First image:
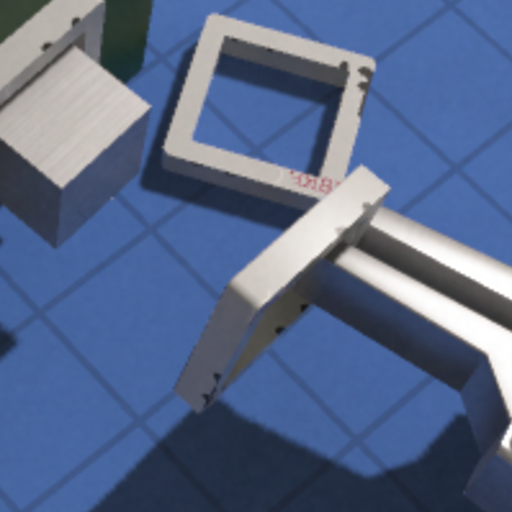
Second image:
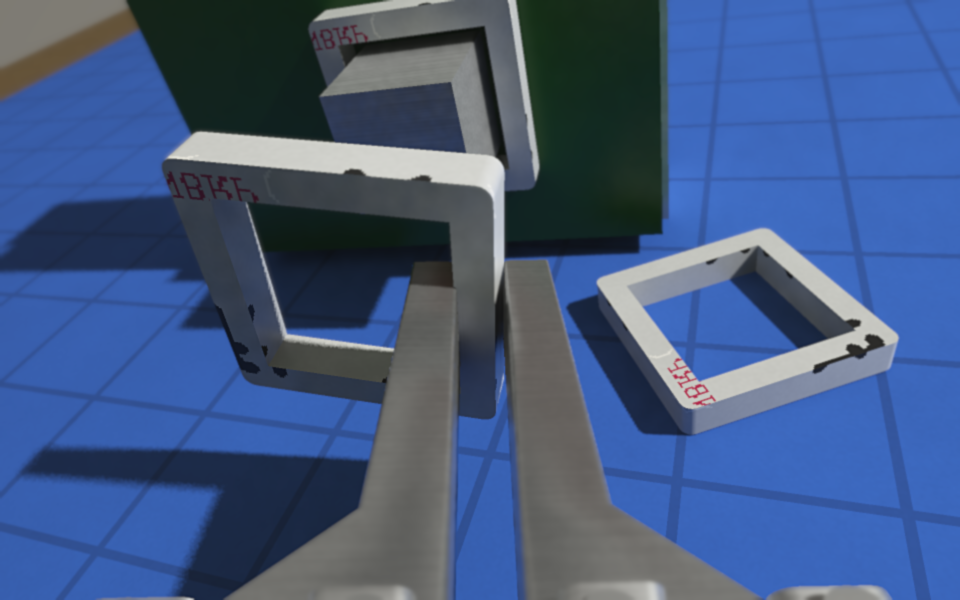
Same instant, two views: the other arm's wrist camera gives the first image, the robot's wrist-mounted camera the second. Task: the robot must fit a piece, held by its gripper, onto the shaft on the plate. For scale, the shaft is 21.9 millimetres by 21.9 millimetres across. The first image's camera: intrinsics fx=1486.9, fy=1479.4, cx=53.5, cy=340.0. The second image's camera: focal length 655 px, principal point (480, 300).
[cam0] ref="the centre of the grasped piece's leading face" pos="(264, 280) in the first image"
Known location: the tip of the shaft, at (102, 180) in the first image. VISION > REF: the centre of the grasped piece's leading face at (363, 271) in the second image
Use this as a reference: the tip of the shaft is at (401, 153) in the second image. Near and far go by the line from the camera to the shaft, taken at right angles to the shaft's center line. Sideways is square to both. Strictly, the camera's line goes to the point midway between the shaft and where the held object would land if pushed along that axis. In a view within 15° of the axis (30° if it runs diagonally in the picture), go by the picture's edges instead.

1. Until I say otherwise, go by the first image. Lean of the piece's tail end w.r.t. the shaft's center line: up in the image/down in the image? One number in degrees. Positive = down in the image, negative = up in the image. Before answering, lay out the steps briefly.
Leading end at (264, 280)
10 mm back along its center line: (310, 319)
If it were straight, that would be at (310, 318)
The difference has a component of 1.5 px down in the image
At about 6.09 px/mm, that's 1.5 / 6.09 = 0.2 mm
Its tail end leans asin(0.2 / 10) = 1° that way, so its leading end points up in the image
So: 1

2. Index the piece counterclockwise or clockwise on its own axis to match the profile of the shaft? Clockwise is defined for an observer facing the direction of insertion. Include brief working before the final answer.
Across its leading end, its midline runs from (196, 342) to (328, 222)
Matched to the shaft, that would run from (192, 350) to (333, 213)
So it's rolled about 10° clockwise
So: counterclockwise

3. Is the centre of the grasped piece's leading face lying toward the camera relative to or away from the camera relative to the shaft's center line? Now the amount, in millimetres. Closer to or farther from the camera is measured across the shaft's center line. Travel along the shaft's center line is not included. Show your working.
The first image: leading end at (264, 280), shaft at (102, 180)
The second image: leading end at (363, 271), shaft at (401, 153)
Let g be the gap along the axis, d the offset away from the first image's camera, and s the offset downward in the first image
s ≈ -4.1 mm
In the first image it looks 31.5 mm out along the axis: 0.96 g + 0.29 d = 31.5
In the second image it looks 3.2 mm across the axis (right is positive): 0.92 d - 0.38 s = 3.2
Solving: g = 32.3 mm, d = 1.8 mm
So: 1.8 mm away

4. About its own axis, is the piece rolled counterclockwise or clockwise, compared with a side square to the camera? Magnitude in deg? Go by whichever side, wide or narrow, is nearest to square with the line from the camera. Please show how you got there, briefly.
Across its leading end, its midline runs from (196, 342) to (328, 222)
Square to the camera, that would run from (193, 361) to (336, 198)
So it's rolled about 36° clockwise
So: 36 deg clockwise

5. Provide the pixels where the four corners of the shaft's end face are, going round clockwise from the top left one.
(61, 188), (151, 106), (139, 172), (56, 250)

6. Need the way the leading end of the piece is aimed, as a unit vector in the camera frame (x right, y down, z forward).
[-0.72, -0.65, 0.24]

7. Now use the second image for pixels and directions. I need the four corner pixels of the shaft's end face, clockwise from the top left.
(319, 96), (451, 81), (478, 207), (359, 214)

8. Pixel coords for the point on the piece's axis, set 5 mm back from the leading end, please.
(349, 297)

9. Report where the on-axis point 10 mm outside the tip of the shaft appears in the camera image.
(383, 184)

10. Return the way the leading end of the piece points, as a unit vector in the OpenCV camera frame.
[0.20, -0.65, 0.73]

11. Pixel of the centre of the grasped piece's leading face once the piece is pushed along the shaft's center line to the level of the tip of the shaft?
(427, 150)

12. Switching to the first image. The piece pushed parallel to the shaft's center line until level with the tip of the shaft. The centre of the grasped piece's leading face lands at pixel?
(120, 163)

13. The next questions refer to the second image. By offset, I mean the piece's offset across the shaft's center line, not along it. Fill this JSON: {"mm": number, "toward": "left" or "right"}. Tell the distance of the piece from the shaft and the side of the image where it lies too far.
{"mm": 3.3, "toward": "right"}
